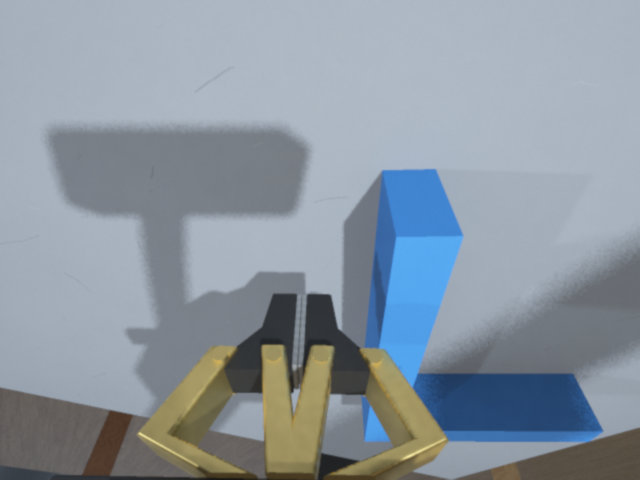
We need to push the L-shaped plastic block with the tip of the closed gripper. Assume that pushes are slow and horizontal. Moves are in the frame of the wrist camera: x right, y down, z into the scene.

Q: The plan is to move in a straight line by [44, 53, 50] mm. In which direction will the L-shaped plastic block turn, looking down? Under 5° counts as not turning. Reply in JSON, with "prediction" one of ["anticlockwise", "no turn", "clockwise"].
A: {"prediction": "no turn"}

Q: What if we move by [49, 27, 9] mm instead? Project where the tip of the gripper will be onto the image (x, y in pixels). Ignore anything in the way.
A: [433, 375]

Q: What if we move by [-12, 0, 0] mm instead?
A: [267, 307]
